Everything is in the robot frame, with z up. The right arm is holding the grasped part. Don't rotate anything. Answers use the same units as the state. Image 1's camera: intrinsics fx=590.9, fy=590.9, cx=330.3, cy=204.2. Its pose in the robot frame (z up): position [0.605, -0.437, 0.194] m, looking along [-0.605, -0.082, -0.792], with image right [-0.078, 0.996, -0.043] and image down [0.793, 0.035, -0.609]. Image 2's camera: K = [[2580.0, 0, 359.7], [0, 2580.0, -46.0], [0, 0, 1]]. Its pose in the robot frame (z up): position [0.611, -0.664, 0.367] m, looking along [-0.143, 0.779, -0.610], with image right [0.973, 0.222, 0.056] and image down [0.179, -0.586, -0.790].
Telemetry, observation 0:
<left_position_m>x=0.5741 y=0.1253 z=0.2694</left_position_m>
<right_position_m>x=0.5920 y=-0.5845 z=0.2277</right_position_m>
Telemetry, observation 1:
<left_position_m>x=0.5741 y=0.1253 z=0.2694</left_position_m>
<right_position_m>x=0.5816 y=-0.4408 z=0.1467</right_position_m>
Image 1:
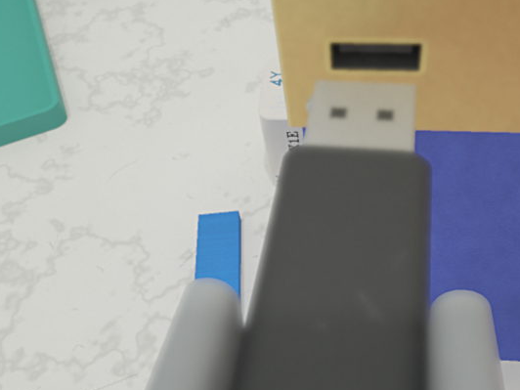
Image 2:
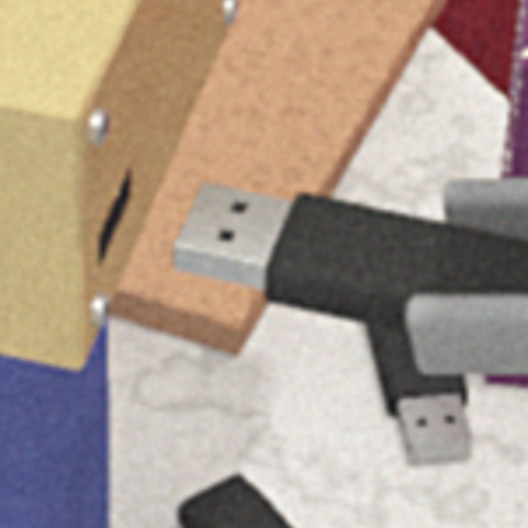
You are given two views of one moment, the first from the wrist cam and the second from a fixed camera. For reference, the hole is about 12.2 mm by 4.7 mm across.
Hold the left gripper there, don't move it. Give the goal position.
x=0.5741 y=0.1253 z=0.2694
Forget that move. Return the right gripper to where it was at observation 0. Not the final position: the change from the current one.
x=0.0104 y=-0.1437 z=0.0810
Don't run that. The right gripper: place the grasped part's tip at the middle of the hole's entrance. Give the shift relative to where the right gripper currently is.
x=-0.0098 y=0.0009 z=-0.0019
